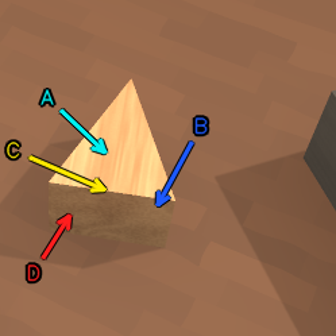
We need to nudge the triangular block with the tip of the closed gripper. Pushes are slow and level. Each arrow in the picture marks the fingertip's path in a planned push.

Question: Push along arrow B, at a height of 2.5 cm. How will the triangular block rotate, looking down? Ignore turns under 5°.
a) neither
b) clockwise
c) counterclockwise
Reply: b
